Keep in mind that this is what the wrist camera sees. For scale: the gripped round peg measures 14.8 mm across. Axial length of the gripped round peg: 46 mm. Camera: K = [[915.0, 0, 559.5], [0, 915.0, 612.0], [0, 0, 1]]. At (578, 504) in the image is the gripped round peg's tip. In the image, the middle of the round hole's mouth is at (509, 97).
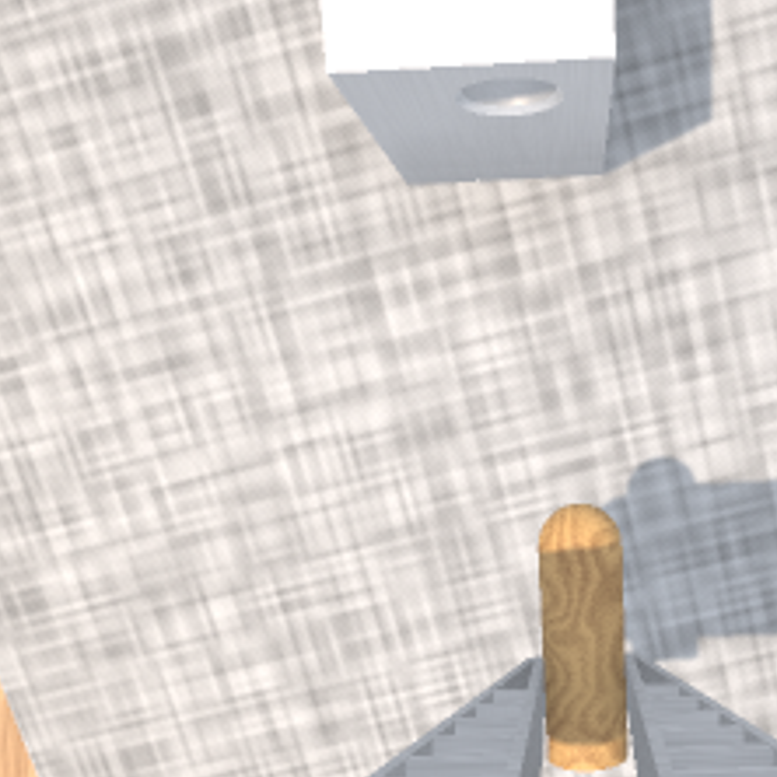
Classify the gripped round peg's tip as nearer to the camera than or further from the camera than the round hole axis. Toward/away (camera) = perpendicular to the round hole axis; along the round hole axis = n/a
nearer

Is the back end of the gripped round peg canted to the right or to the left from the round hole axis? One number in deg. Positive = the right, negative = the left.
0
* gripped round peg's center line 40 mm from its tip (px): (586, 723)
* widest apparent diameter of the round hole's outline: 95 px
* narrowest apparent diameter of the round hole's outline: 32 px
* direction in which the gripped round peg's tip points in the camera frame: [-0.04, -0.98, -0.21]
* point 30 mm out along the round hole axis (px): (519, 291)
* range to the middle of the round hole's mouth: 17.1 cm
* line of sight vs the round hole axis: 73°
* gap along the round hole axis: 66 mm
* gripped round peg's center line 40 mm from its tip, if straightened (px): (587, 723)
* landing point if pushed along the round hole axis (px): (561, 86)
